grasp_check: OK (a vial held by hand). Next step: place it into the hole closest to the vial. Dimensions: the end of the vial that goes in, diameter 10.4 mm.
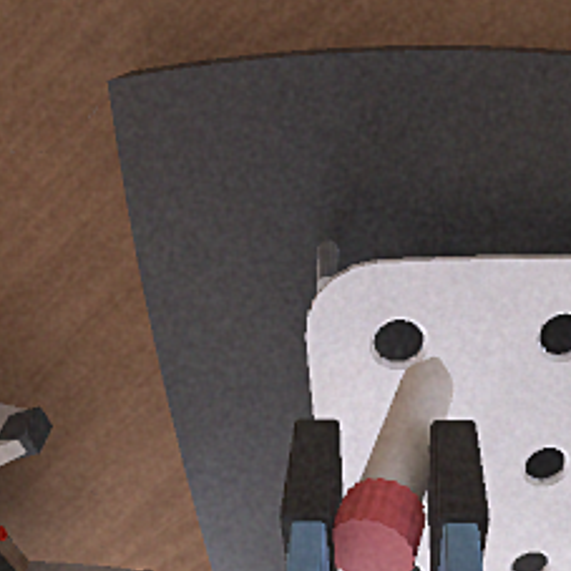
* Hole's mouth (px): (399, 344)
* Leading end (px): (435, 362)
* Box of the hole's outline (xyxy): [374, 321, 424, 366]
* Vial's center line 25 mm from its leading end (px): (412, 430)
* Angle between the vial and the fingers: 13.2°
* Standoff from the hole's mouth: 10.0 mm
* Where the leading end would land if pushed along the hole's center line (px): (429, 339)
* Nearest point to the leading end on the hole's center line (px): (403, 367)

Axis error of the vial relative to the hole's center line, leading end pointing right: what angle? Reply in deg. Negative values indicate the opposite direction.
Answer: 16.5

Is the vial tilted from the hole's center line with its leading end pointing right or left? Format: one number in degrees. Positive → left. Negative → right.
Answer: -16.5

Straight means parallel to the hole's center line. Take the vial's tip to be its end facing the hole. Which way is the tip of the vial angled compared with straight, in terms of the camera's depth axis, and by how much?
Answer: Away from the camera, 3.9°
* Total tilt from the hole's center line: 16.9°
